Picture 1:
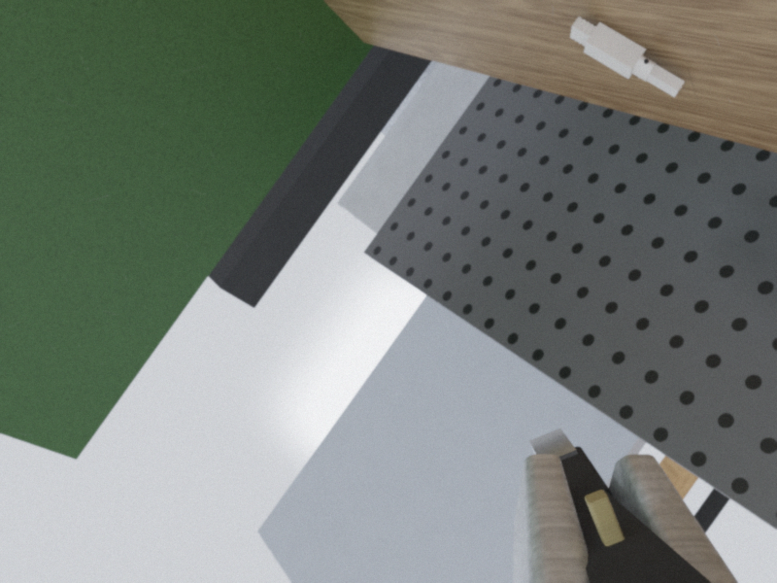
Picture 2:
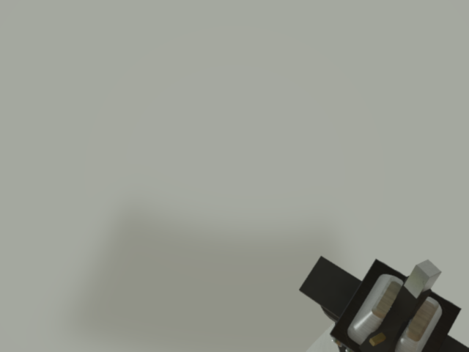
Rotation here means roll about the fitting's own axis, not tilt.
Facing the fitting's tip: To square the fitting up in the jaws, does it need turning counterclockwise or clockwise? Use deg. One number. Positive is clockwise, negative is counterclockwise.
-23
